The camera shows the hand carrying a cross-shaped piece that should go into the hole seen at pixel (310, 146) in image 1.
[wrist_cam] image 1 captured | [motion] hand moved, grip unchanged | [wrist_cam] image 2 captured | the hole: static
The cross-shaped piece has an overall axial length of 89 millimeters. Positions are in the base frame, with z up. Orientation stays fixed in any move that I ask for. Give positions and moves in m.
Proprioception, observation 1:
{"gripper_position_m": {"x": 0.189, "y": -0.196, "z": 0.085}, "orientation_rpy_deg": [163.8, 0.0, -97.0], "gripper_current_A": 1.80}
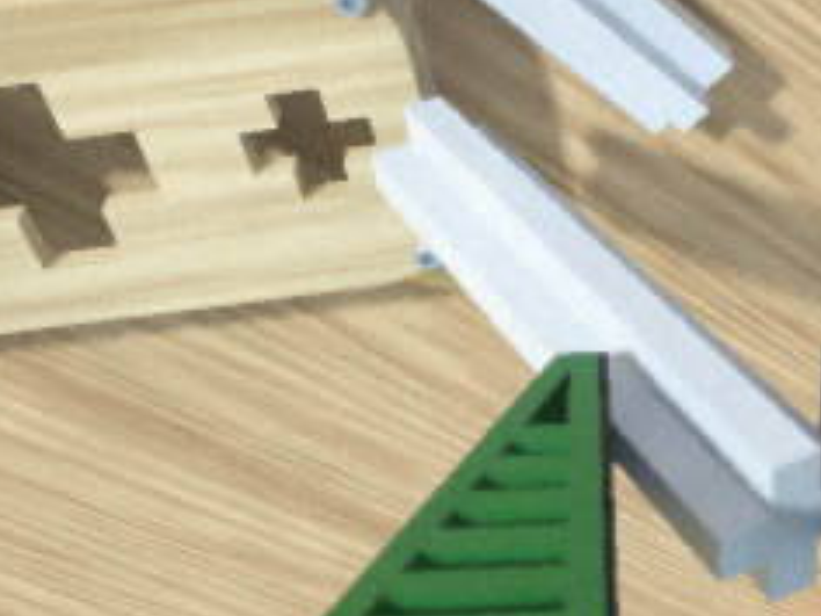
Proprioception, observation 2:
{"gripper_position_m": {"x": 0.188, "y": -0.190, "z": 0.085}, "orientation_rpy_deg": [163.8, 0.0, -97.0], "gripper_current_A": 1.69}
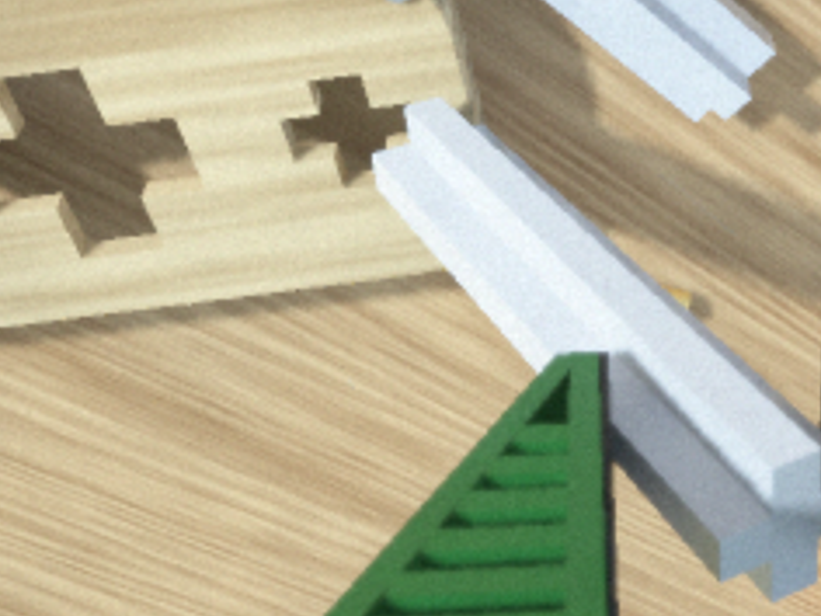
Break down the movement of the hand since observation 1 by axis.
{"x": -0.001, "y": 0.006, "z": 0.000}

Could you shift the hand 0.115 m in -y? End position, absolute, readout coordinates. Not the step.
{"x": 0.188, "y": -0.305, "z": 0.085}
